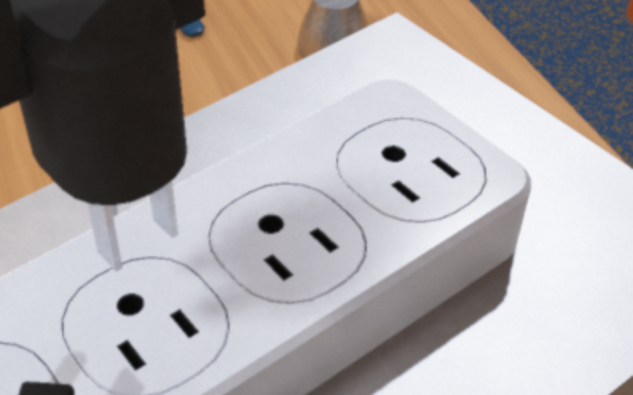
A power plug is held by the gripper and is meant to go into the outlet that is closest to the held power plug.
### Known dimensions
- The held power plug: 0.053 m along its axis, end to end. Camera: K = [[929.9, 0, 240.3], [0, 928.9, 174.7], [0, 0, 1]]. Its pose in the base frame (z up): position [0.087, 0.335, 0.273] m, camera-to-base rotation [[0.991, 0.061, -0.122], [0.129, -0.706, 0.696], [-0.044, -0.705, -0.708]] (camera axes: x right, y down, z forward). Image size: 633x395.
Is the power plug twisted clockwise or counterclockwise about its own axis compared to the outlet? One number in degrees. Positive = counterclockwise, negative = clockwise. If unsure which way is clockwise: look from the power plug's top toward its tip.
3
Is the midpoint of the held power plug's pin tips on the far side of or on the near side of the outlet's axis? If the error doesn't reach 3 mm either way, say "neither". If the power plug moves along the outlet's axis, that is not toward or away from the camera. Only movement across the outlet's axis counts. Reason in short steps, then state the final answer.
Tip at (123, 229), outlet at (145, 322)
Gap along the axis ≈ 23.4 mm
Pushed straight in, it lands at (138, 303)
Its miss has a component of 20.2 px to the far side
Scale that way ≈ 3.84 px/mm
Offset = 20.2 / 3.84 = 5.3 mm
Answer: Far side
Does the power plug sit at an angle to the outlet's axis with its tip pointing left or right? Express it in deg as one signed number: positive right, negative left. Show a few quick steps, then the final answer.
Tip at (123, 229)
50 mm back along its center line: (85, 12)
If it were straight, that would be at (80, 14)
The difference has a component of 5.2 px right
At about 6.54 px/mm, that's 5.2 / 6.54 = 0.8 mm
Its top leans asin(0.8 / 50) = 1° that way, so its tip points left
Answer: -1
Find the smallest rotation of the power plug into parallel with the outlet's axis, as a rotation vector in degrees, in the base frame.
[1, -1, 0]
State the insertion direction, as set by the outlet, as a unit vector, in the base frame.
[0.00, 0.00, -1.00]
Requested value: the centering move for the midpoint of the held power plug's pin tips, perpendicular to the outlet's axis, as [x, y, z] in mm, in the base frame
[2.4, -4.7, 0.0]
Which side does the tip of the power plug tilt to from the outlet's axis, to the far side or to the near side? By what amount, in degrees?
0°
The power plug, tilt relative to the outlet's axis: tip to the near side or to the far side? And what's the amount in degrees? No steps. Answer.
0°
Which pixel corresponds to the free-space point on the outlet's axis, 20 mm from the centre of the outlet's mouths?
(132, 260)
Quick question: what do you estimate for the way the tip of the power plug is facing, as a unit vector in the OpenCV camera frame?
[0.03, 0.71, 0.70]
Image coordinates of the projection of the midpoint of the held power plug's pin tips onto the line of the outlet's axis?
(130, 249)
